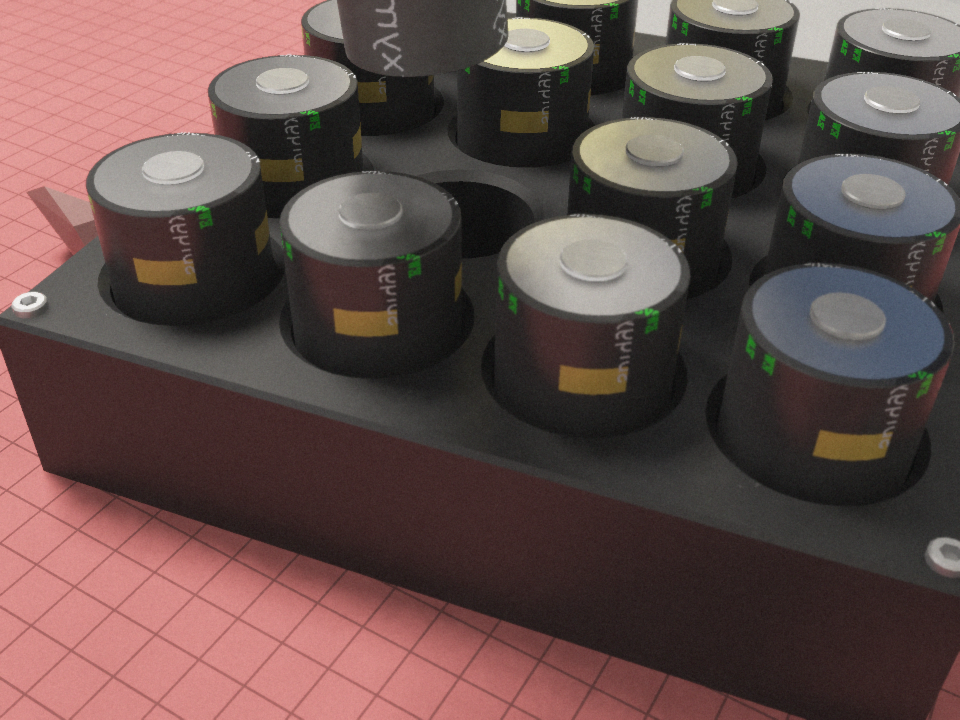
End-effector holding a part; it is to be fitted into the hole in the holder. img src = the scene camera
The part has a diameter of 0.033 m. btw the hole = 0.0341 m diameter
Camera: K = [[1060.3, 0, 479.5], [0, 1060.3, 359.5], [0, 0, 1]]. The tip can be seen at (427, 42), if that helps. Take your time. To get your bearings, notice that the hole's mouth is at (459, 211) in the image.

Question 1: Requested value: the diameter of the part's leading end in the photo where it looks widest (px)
163 px
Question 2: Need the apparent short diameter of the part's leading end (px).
65 px
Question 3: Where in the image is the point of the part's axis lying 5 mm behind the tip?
(424, 18)
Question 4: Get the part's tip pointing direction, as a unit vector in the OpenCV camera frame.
[0.08, 0.77, 0.64]
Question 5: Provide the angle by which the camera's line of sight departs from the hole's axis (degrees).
58.7°
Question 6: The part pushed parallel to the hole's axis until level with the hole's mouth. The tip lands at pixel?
(431, 210)
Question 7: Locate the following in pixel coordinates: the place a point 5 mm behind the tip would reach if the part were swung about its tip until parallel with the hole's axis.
(426, 18)
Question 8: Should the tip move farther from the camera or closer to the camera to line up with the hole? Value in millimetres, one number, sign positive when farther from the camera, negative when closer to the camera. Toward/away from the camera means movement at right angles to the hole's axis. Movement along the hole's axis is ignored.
-0.4
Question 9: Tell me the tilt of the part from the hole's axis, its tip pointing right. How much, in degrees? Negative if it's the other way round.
5.2
